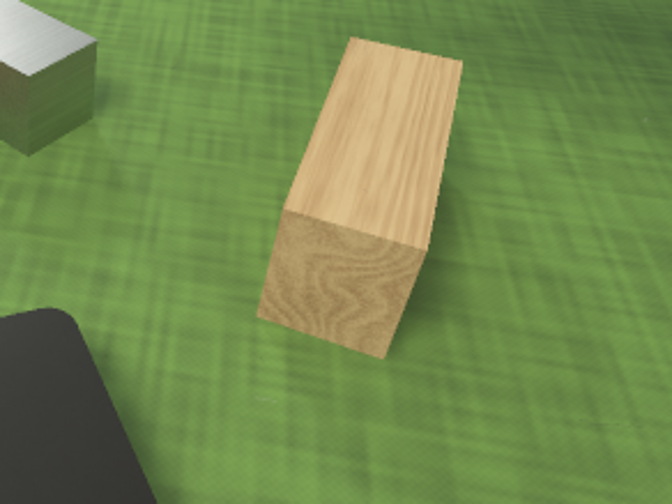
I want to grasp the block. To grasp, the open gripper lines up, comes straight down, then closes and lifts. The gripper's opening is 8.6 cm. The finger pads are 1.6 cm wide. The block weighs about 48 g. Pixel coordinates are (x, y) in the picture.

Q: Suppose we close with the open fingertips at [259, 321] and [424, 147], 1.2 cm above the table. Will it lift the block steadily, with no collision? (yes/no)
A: no
